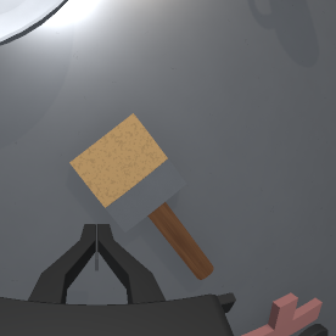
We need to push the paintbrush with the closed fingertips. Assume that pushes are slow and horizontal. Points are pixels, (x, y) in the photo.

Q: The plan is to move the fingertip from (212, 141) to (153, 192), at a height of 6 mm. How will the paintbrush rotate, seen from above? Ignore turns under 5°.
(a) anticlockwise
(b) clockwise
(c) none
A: c
